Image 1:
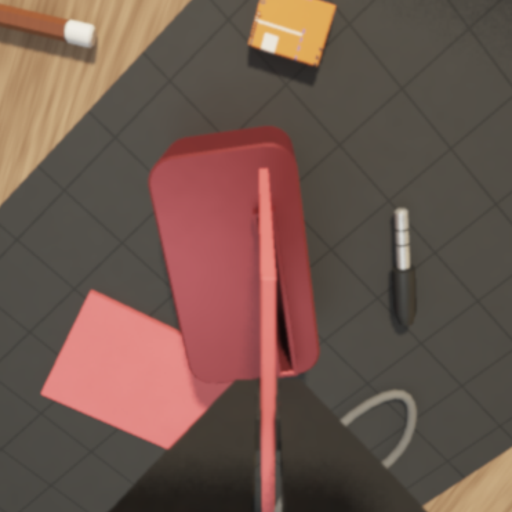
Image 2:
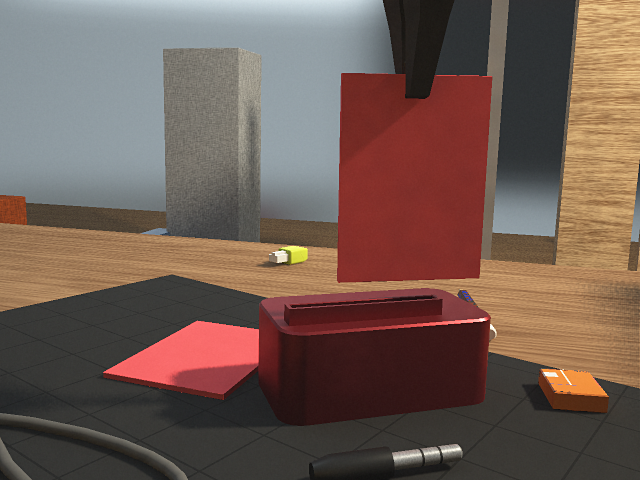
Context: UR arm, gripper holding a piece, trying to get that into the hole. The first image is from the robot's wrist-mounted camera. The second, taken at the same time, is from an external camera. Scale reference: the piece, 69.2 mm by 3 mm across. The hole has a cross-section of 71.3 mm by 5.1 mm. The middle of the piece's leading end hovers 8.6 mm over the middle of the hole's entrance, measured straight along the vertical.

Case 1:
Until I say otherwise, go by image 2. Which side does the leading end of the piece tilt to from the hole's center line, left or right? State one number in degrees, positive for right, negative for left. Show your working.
Leading end at [409, 279]
50 mm back along its center line: [413, 174]
If it were straight, that would be at [414, 174]
The difference has a component of 0.9 px left
At about 2.2 px/mm, that's 0.9 / 2.2 = 0.4 mm
Its tail end leans asin(0.4 / 50) = 0° that way
Answer: 0
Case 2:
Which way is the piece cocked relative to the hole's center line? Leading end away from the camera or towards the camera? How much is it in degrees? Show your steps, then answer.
If it were straight, the piece would be seen about 76° from end-on
It's seen about 75° from end-on
Its tail end leans 76 - 75 = 1° towards the camera, so its leading end points away from the camera
Answer: away, 1°
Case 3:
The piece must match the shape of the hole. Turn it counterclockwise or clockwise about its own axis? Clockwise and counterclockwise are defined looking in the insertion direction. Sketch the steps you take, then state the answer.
Across its leading end, its midline runs from [337, 282] to [478, 277]
Matched to the hole, that would run from [340, 284] to [473, 275]
So it's rolled about 8° clockwise
Answer: counterclockwise
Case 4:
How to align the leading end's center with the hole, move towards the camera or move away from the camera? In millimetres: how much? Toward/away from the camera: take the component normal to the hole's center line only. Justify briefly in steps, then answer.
Image 2: leading end at [409, 279], hole at [365, 301]
Image 1: leading end at [263, 257], hole at [276, 299]
Let g be the gap along the axis, d the offset away from image 2's camera, and s the offset to the right in image 2
s ≈ 19.9 mm
In image 2 it looks 11.1 mm out along the axis: 0.96 g + 0.27 d - 0.01 s = 11.1
In image 1 it looks -4.3 mm across the axis (right is positive): -0.95 d + 0.32 s = -4.3
Solving: g = 8.6 mm, d = 11.2 mm
Answer: towards, 11.2 mm
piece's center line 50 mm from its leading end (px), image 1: [265, 320]
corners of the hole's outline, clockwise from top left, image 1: [257, 218], [270, 216], [292, 371], [281, 373]
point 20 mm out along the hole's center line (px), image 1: [277, 322]
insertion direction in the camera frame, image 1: [0.00, -0.37, 0.93]
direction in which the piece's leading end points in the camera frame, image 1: [-0.02, -0.39, 0.92]
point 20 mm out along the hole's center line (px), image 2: [367, 259]
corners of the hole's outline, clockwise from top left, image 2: [289, 304], [432, 295], [437, 298], [292, 307]
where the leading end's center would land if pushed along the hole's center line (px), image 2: [408, 297]
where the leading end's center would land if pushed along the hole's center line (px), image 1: [263, 249]
